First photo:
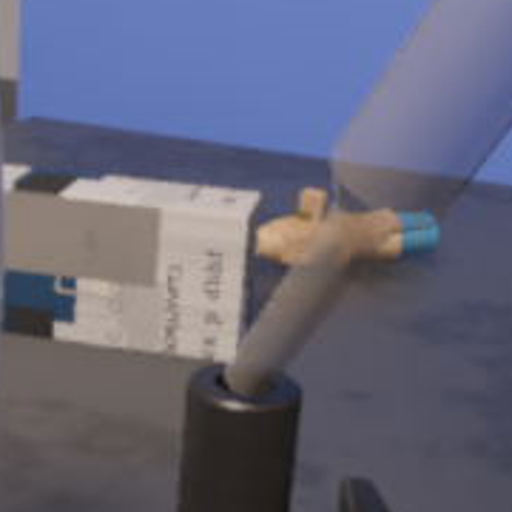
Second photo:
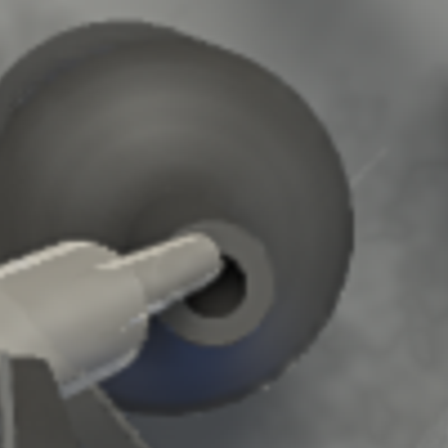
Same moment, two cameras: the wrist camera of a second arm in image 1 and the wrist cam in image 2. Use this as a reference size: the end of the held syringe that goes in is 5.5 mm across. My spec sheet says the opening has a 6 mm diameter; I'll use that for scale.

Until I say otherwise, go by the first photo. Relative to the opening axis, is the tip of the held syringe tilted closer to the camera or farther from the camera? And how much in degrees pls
farther, 15°
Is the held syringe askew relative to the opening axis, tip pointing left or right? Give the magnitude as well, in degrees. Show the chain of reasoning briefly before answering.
Tip at [244, 382]
30 mm back along its center line: [422, 133]
If it were straight, that would be at [274, 65]
The difference has a component of 149.7 px right
At about 11.9 px/mm, that's 149.7 / 11.9 = 12.6 mm
Its rear end leans asin(12.6 / 30) = 25° that way, so its tip points left
So: left, 25°
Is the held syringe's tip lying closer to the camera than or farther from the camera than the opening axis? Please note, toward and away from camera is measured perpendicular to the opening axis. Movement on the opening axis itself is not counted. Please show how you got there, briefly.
The first photo: tip at [244, 382], opening at [244, 382]
The second photo: tip at [197, 259], opening at [213, 285]
Let g be the gap along the axis, d the offset away from the first photo's camera, and s the offset to the right in the first photo
s ≈ 0.0 mm
In the first photo it looks 0.0 mm out along the axis: 0.93 g + 0.37 d = 0.0
In the second photo it looks -2.6 mm out along the axis: 0.21 g + 0.97 d - 0.13 s = -2.6
Solving: g = 1.2 mm, d = -2.9 mm
So: closer
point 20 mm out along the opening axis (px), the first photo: [263, 182]
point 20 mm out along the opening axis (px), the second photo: [248, 326]
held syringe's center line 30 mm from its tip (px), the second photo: [53, 323]
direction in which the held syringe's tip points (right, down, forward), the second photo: [0.48, -0.04, 0.88]
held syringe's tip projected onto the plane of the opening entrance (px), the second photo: [195, 257]
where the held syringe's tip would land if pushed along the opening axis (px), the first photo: [243, 394]
